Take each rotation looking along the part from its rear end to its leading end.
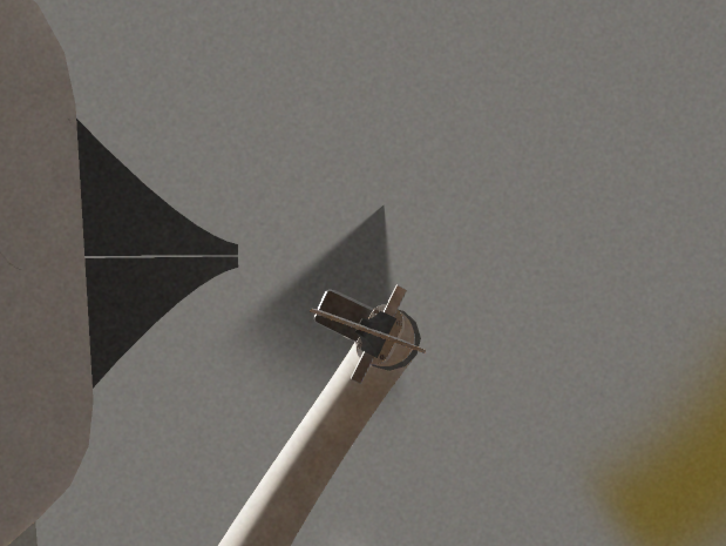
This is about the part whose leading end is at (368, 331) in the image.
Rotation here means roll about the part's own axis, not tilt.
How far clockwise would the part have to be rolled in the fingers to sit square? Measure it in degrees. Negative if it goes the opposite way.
-7
